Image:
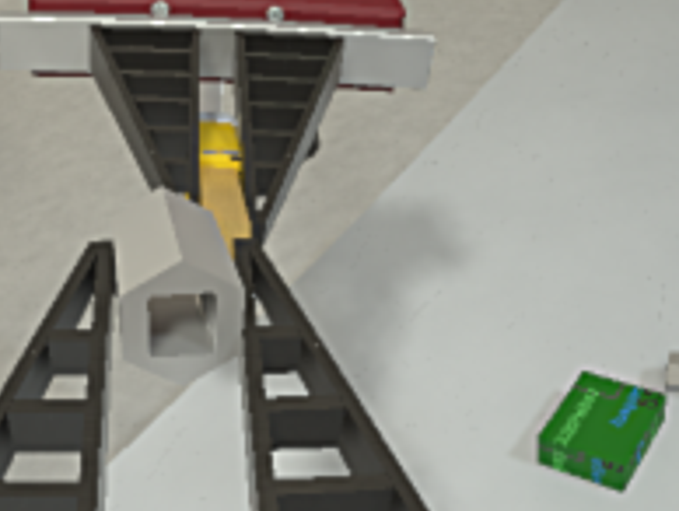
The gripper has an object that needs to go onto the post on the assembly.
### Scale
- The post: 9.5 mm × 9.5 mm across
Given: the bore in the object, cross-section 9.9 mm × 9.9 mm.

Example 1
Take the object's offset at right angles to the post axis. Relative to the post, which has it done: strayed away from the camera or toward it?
toward

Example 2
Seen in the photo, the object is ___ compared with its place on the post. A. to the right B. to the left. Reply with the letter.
B

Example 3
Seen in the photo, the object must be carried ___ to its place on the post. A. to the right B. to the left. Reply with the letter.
A

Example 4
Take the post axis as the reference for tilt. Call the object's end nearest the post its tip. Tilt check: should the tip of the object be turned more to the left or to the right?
right

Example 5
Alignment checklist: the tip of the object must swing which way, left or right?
right
